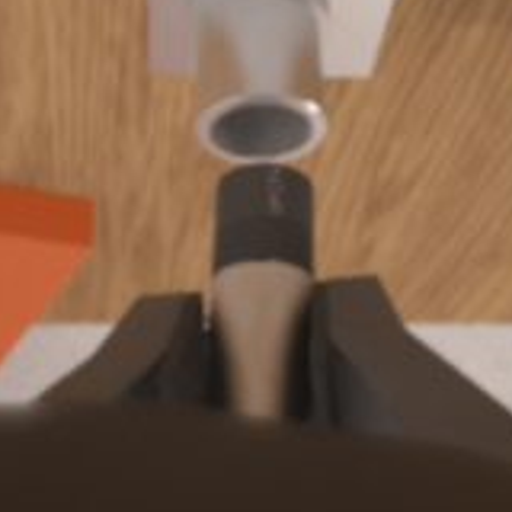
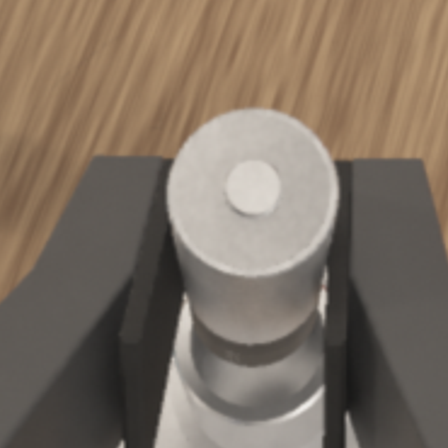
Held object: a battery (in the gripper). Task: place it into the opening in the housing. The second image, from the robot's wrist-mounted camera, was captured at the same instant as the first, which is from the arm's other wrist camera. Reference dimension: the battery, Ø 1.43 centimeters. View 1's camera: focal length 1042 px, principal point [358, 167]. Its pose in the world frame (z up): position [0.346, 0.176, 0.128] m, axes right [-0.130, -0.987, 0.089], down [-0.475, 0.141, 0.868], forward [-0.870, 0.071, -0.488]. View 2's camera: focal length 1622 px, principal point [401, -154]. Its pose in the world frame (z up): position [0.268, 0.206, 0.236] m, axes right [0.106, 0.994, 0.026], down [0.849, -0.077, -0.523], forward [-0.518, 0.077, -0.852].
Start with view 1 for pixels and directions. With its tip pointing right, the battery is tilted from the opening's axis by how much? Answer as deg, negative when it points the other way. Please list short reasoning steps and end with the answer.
Tip at [265, 188]
30 mm back along its center line: [261, 382]
If it were straight, that would be at [276, 389]
The difference has a component of 14.3 px left
At about 7.74 px/mm, that's 14.3 / 7.74 = 1.8 mm
Its back end leans asin(1.8 / 30) = 3° that way, so its tip points right
Answer: 3

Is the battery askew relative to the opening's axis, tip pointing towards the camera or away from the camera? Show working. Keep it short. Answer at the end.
If it were straight, the battery would be seen about 62° from end-on
It's seen about 56° from end-on
Its back end leans 62 - 56 = 6° towards the camera, so its tip points away from the camera
Answer: away

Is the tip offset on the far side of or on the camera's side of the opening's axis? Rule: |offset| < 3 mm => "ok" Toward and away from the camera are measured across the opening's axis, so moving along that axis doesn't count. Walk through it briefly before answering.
View 1: tip at [265, 188], opening at [261, 132]
View 2: tip at [254, 300], opening at [257, 337]
Let g be the gap along the axis, d the offset away from view 1's camera, and s the offset to the right in view 1
s ≈ 0.1 mm
In view 1 it looks 8.1 mm out along the axis: 0.85 g + 0.52 d = 8.1
In view 2 it looks 3.9 mm out along the axis: 0.26 g + 0.92 d + 0.29 s = 3.9
Solving: g = 8.4 mm, d = 1.8 mm
Answer: ok

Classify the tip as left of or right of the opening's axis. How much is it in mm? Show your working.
Tip at [265, 188], opening at [261, 132]
Gap along the axis ≈ 8.4 mm
Pushed straight in, it lands at [263, 138]
Its miss has a component of 0.9 px right
Scale that way ≈ 6.77 px/mm
Offset = 0.9 / 6.77 = 0.1 mm
Answer: right, 0.1 mm
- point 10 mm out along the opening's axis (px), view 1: [264, 192]
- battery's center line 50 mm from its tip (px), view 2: [253, 190]
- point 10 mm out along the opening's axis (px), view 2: [252, 312]
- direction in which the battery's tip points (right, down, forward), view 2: [-0.08, 0.43, 0.90]
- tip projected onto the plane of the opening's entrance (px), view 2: [258, 321]
